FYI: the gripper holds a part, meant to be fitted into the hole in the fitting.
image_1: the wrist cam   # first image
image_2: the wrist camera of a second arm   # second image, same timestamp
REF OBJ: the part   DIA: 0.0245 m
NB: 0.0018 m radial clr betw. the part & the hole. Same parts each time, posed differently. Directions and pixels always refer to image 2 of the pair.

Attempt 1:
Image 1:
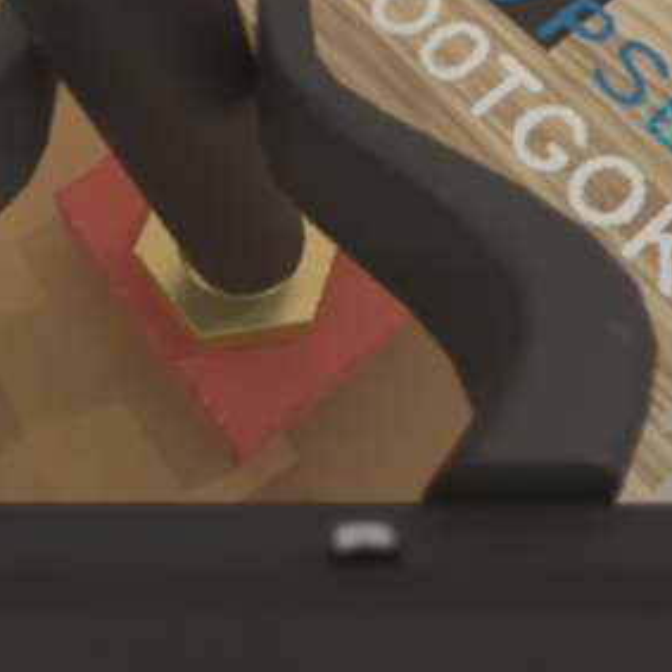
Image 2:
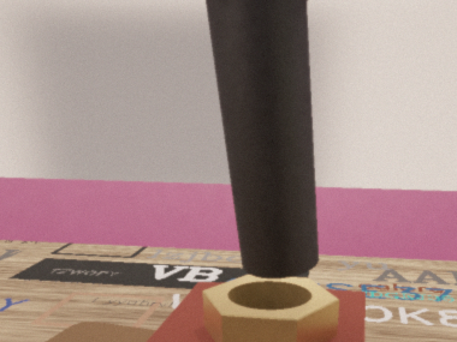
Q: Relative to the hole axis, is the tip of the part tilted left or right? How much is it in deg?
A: 6.0 deg right

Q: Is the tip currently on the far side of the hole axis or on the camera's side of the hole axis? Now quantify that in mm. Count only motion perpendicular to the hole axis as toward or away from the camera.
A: 3.0 mm to the camera's side

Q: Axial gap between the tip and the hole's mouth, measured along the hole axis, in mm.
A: 12.4 mm

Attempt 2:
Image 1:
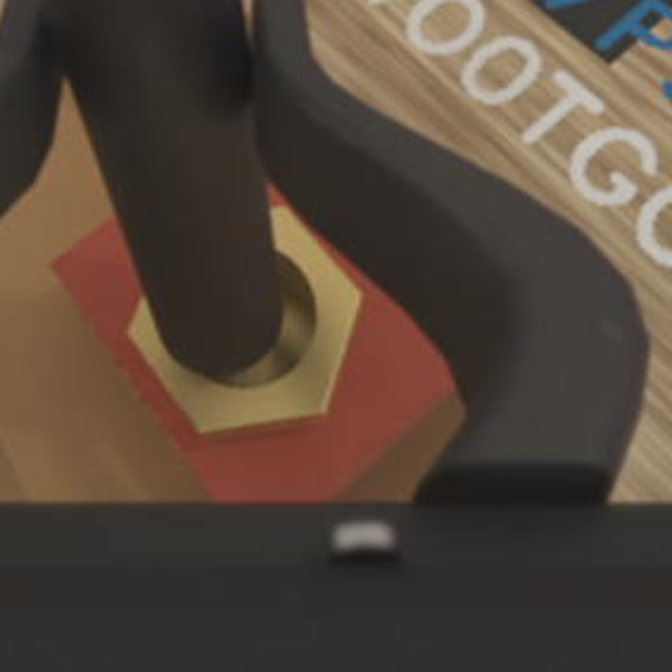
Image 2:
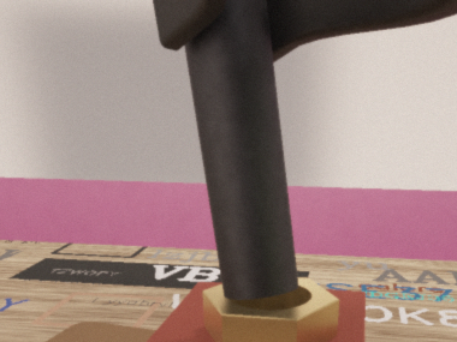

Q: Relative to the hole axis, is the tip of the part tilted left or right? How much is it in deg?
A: 7.9 deg right

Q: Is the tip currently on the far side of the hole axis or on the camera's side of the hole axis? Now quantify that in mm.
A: 3.6 mm to the camera's side

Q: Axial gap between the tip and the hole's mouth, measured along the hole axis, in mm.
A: 2.6 mm

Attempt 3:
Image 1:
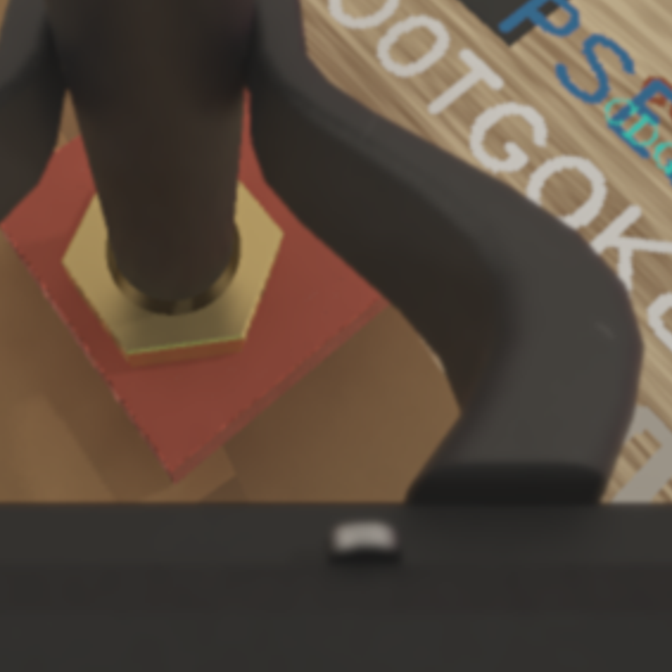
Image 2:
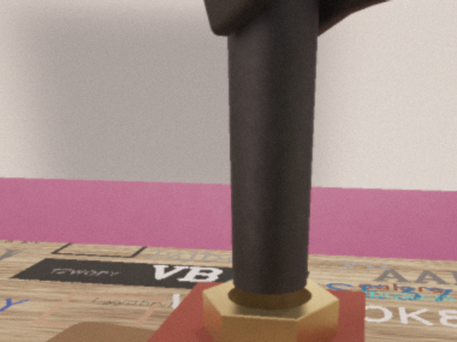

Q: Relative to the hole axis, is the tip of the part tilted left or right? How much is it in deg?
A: 0.0 deg

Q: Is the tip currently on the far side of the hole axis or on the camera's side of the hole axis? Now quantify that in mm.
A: 0.0 mm

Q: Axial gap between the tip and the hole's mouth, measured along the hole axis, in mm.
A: 4.3 mm

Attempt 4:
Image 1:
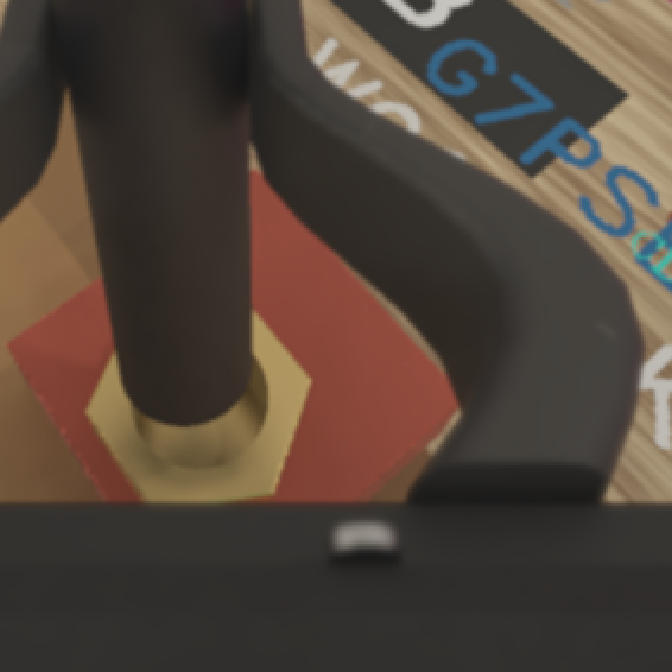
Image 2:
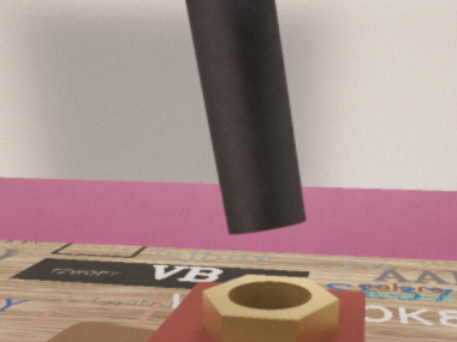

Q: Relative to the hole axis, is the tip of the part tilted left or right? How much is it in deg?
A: 10.0 deg right

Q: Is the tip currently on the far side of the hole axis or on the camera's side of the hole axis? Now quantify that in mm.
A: 2.0 mm to the camera's side

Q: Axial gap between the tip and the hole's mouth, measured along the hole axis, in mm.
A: 22.8 mm
